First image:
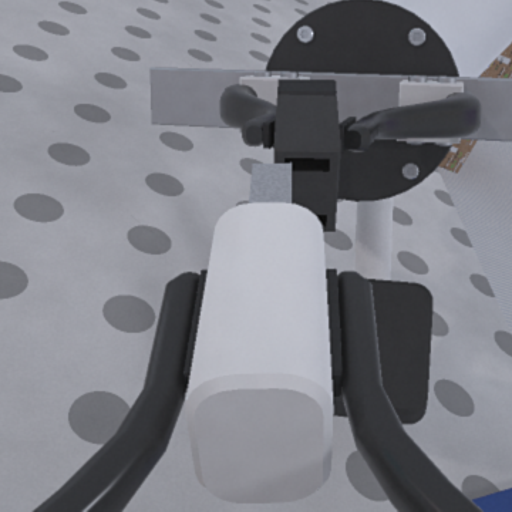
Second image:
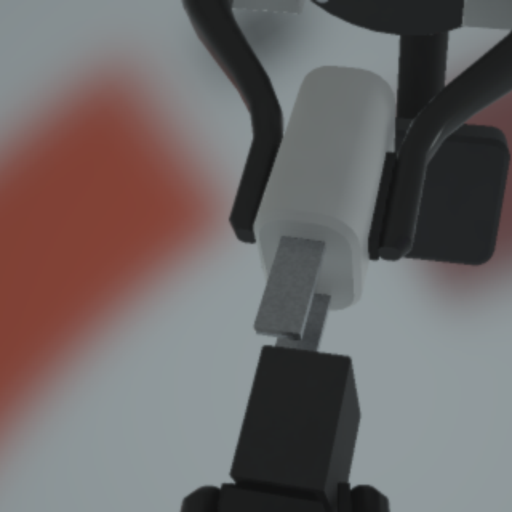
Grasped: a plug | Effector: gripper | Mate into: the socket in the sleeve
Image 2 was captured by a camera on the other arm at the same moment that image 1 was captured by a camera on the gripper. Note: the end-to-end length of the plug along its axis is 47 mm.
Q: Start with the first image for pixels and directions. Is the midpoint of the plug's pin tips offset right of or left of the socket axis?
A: Left

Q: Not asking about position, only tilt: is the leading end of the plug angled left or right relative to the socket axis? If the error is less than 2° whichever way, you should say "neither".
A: neither

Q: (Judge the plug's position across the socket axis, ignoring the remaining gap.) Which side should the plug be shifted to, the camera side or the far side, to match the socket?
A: The far side, 1 mm.

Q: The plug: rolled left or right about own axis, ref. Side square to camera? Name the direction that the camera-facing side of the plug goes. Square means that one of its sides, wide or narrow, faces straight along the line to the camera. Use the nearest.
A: Left

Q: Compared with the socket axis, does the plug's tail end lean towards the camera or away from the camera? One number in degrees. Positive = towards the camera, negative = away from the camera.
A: 5

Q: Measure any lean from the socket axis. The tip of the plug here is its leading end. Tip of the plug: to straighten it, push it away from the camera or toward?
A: Toward
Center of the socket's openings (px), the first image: (306,193)
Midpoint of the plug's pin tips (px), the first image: (273,197)
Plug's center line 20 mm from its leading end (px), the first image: (269,279)
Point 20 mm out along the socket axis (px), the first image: (306,280)
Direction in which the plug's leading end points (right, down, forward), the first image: [-0.04, -0.55, 0.84]
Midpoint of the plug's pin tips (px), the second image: (282,360)
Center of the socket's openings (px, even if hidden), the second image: (316,380)
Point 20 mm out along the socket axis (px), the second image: (344,254)
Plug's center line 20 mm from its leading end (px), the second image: (314,247)
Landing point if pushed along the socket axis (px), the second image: (277,379)
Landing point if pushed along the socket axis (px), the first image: (274,186)

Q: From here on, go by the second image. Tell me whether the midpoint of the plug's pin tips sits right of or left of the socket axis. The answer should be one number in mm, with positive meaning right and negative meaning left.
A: -5

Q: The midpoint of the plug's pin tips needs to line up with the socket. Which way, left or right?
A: Right
